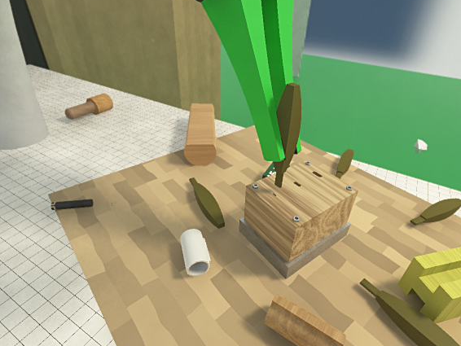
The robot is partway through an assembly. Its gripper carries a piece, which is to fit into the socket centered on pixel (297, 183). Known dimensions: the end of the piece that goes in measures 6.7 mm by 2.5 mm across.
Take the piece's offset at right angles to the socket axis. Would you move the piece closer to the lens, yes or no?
No

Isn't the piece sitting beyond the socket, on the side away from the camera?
No

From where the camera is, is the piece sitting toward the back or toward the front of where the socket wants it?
front

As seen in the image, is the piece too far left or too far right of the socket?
Too far left
